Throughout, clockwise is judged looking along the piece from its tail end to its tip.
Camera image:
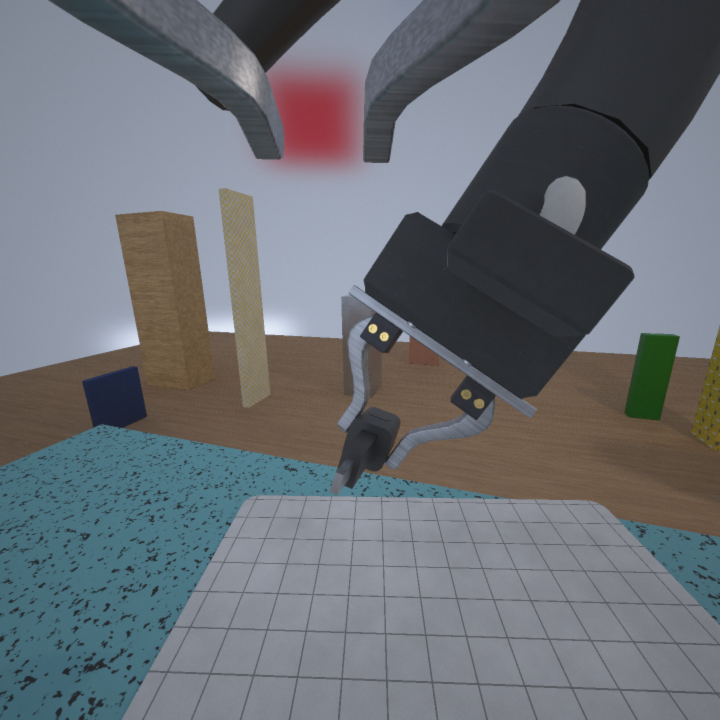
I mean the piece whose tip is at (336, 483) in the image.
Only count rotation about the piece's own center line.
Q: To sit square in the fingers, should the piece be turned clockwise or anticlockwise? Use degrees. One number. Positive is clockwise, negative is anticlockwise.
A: -17.5
